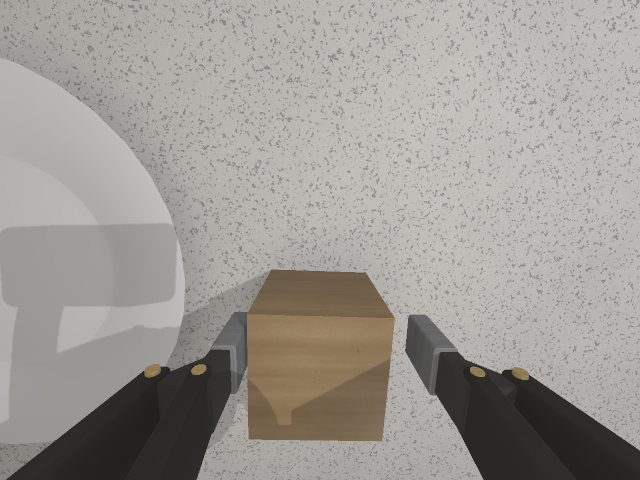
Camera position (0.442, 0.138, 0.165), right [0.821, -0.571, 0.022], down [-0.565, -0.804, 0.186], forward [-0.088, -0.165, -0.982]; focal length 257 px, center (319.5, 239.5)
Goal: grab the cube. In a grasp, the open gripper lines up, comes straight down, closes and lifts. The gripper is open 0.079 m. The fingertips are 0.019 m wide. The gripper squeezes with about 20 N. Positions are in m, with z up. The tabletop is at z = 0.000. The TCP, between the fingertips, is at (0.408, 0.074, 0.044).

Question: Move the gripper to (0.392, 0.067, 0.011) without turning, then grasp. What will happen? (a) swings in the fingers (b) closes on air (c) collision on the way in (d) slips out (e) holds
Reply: e

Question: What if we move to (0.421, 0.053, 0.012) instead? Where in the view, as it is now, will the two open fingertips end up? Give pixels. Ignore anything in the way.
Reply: (300, 319) and (422, 321)

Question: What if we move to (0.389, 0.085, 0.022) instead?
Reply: (224, 316) and (357, 318)

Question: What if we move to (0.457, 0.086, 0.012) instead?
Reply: (317, 247) and (445, 249)

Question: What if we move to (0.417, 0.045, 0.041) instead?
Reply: (301, 360) and (445, 362)

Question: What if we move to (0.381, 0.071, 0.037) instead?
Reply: (220, 356) and (363, 357)
